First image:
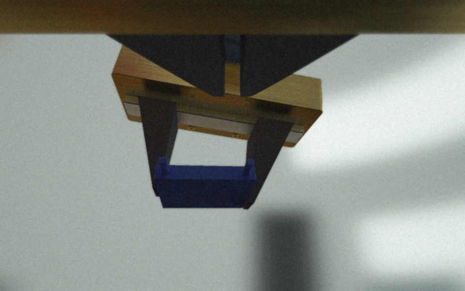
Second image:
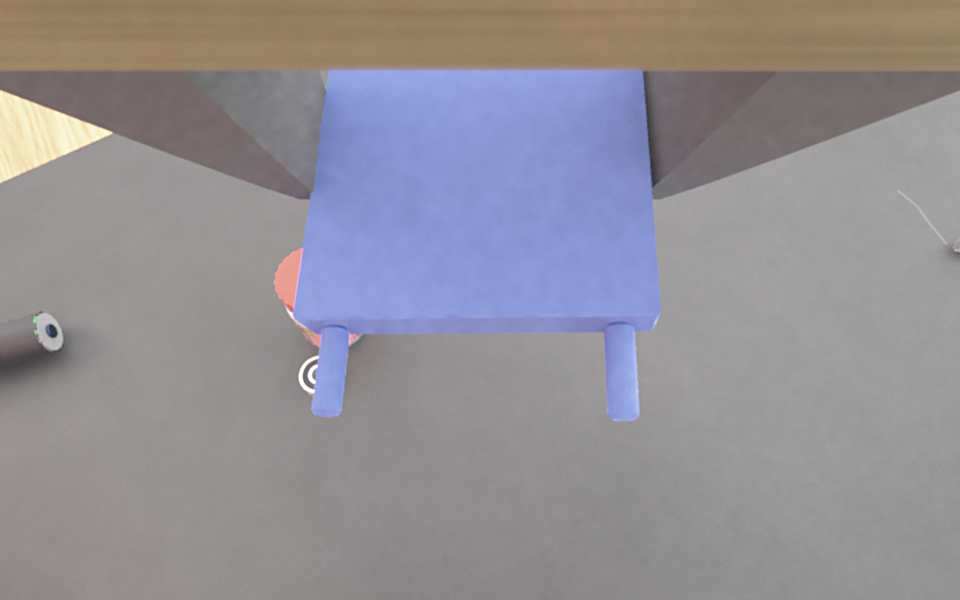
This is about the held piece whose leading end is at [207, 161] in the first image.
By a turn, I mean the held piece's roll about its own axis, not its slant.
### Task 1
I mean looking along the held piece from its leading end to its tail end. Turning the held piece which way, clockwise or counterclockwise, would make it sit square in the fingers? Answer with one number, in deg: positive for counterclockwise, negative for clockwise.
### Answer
-8
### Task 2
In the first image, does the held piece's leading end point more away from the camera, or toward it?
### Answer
toward
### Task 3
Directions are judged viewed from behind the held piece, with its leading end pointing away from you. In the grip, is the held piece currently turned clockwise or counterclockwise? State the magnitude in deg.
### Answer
8° clockwise
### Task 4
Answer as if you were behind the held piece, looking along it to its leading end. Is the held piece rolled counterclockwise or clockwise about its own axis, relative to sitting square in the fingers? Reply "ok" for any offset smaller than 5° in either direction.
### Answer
clockwise
